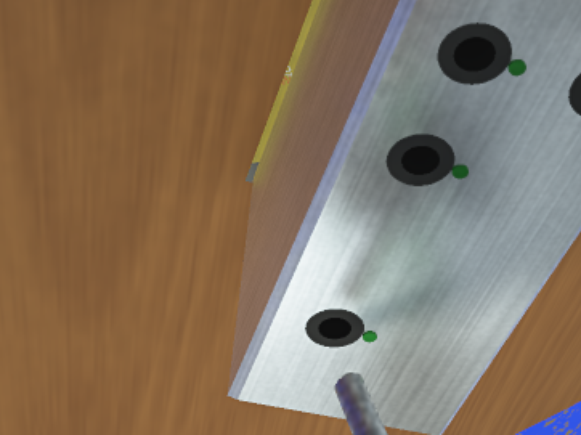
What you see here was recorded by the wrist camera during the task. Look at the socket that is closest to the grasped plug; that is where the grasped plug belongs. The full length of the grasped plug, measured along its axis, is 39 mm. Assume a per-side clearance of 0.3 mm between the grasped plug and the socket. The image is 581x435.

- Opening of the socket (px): (334, 328)
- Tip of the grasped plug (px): (347, 379)
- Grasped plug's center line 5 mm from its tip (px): (360, 411)
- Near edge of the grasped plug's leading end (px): (347, 373)
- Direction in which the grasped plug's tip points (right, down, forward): [-0.37, -0.54, 0.75]
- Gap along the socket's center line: 0.72 cm
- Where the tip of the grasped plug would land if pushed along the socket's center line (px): (346, 334)
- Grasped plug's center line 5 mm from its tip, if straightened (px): (347, 413)
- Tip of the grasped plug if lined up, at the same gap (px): (334, 373)

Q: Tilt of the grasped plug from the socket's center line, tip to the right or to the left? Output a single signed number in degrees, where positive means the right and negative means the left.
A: -19.8

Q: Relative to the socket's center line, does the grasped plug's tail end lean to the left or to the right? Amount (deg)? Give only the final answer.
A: Right, 19.8°

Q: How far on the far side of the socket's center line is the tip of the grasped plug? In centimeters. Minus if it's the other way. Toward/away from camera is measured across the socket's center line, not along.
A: 0.14

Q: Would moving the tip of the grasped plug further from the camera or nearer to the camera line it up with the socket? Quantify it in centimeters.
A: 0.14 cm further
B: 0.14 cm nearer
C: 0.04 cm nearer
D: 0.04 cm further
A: B
